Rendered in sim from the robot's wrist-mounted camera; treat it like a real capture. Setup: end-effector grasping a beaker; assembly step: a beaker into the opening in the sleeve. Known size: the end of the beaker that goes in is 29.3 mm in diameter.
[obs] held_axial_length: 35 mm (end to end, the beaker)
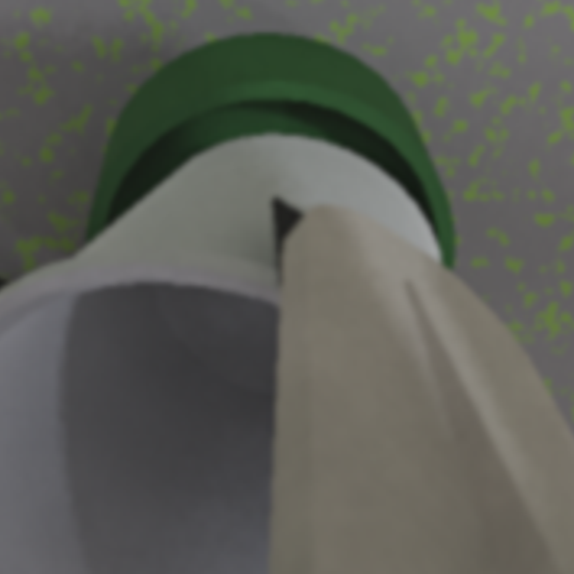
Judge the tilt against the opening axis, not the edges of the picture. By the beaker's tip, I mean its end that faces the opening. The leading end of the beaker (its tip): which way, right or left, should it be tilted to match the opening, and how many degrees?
Left, 14°
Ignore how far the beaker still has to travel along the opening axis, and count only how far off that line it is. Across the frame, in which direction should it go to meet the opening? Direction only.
left
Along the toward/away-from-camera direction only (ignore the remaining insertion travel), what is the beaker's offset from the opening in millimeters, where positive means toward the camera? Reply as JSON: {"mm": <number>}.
{"mm": 1}
